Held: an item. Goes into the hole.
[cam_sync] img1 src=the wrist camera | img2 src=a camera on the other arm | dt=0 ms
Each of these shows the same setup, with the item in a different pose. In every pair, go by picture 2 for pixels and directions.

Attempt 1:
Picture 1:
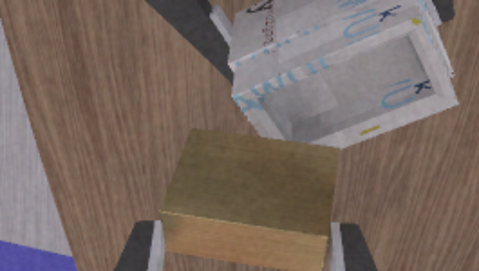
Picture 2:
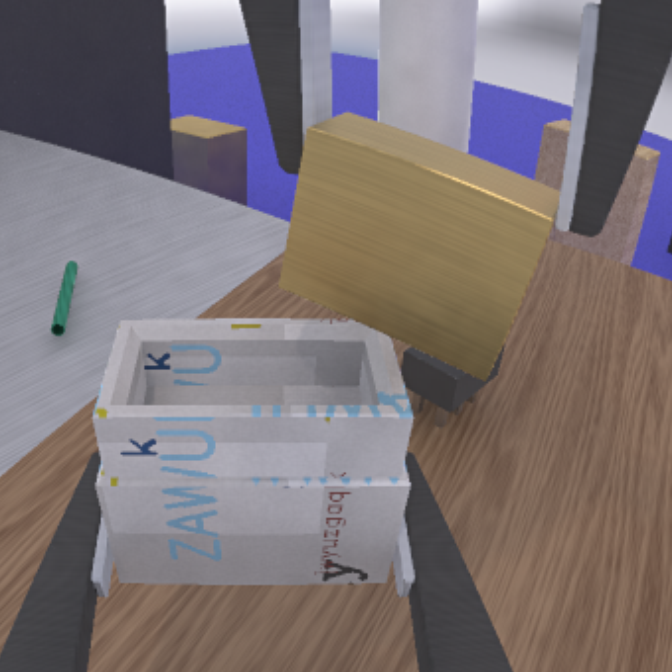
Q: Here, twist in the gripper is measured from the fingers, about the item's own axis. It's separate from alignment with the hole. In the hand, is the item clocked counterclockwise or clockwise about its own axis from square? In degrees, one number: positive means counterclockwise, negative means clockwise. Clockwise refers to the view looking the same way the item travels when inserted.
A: 0
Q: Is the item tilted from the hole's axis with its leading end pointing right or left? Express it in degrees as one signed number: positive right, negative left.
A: -8
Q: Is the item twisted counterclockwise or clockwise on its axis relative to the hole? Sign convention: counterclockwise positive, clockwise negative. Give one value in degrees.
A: -31
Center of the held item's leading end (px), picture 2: [394, 313]

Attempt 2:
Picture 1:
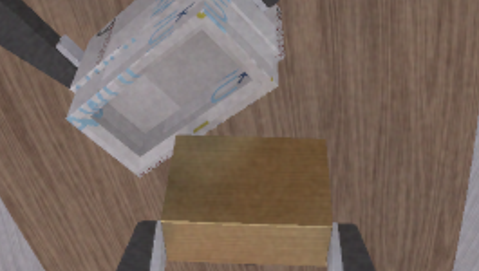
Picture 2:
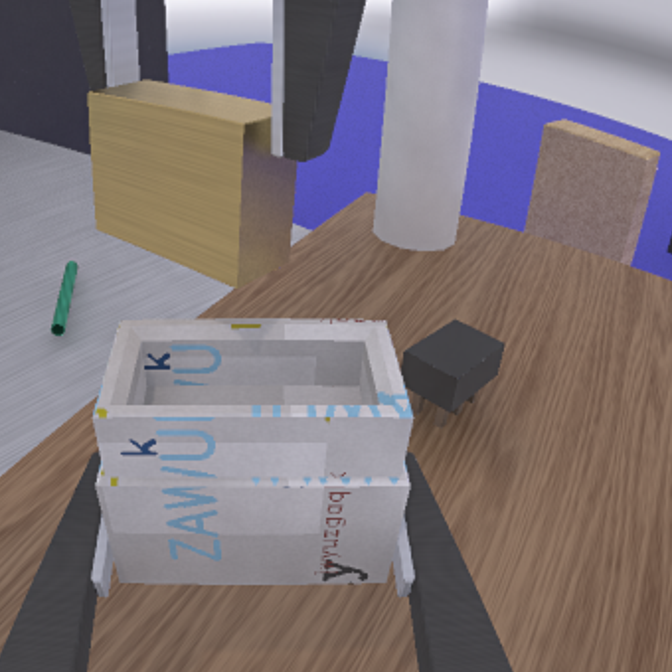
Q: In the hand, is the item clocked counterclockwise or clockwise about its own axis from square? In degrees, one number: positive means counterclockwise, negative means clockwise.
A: 0
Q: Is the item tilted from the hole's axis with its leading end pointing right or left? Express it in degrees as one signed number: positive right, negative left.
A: -3
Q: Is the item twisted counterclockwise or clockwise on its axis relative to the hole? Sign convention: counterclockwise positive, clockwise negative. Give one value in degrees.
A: -40
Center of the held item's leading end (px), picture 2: [187, 244]

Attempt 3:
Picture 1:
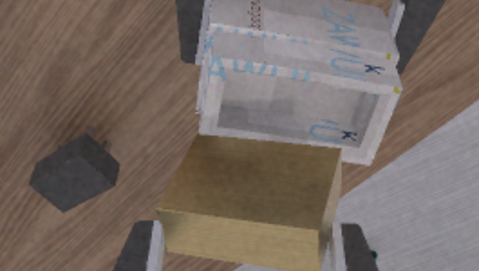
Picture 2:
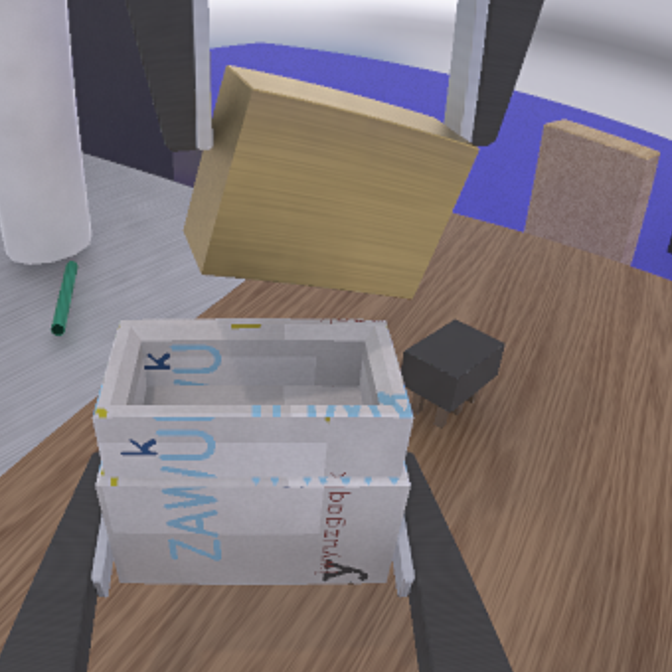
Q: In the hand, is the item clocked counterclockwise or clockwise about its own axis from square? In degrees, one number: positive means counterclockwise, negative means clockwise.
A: 6
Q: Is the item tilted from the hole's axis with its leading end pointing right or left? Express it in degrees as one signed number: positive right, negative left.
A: -15
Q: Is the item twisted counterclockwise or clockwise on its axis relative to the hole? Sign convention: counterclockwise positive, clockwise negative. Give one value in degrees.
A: 16
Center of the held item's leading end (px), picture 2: [300, 264]

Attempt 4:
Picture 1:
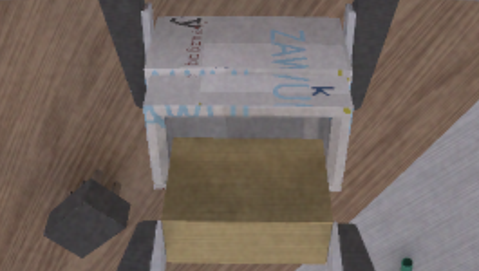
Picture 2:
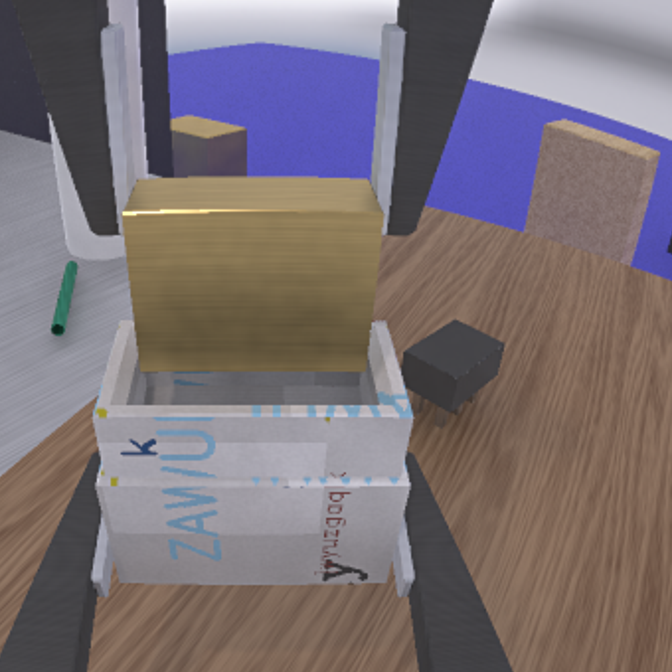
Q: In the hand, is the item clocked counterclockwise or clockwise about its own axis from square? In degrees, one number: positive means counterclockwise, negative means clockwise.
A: 0
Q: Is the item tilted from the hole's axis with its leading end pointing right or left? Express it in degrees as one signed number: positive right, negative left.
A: 0
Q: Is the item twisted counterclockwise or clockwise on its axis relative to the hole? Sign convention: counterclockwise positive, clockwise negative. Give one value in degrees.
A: 0
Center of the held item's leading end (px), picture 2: [252, 347]
